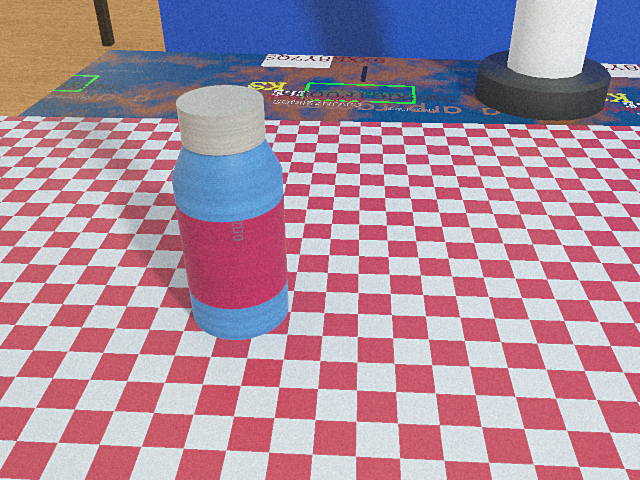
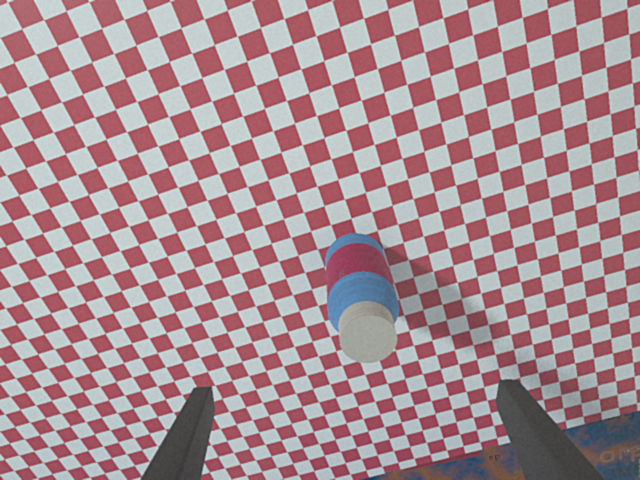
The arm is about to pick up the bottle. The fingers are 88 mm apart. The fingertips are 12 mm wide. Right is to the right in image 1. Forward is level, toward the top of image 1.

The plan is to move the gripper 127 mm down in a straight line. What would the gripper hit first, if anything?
Nothing
